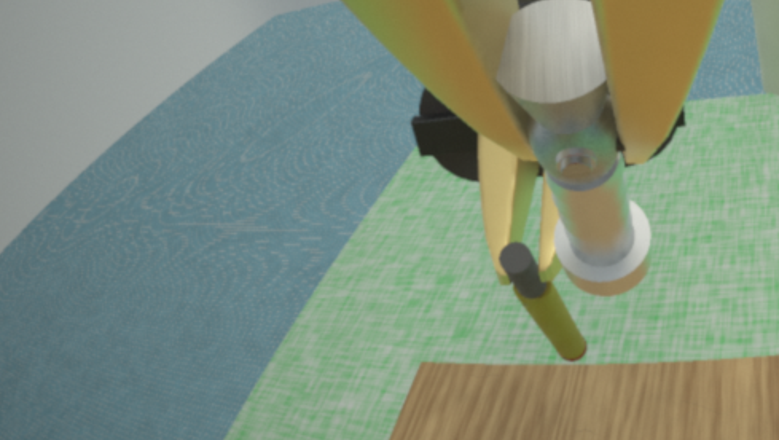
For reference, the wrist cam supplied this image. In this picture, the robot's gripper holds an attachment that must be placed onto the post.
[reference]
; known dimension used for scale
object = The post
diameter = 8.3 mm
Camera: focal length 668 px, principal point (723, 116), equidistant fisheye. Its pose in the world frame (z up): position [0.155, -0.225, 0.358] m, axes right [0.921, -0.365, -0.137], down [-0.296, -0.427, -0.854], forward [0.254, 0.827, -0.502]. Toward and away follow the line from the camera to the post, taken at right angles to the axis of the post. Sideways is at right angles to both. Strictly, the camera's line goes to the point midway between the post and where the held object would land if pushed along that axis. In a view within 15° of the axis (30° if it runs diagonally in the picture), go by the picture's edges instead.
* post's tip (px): (515, 257)
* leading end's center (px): (606, 253)
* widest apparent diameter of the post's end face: 33 px
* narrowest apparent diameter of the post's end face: 30 px
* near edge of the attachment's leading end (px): (626, 292)
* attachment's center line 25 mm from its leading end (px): (592, 198)
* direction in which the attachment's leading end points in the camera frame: [-0.05, 0.56, 0.83]
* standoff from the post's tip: 24 mm
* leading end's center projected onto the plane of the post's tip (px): (617, 290)
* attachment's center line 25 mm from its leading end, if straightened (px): (591, 200)
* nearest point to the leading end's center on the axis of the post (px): (490, 216)

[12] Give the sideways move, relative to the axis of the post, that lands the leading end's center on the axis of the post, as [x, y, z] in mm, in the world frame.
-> [-21.3, 14.5, 7.8]

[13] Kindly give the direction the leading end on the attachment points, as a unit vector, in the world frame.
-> [0.00, 0.46, -0.89]

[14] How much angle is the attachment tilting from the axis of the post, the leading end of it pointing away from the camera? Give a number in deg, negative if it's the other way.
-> -1

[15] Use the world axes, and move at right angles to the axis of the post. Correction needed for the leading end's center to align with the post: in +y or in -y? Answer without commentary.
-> +y

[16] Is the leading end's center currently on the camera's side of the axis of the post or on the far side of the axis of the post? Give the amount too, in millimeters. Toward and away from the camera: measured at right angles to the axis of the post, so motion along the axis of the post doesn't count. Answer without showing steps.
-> 19 mm to the camera's side

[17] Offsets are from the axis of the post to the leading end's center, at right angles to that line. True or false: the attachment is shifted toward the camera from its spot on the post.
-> True
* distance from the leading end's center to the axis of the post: 27 mm
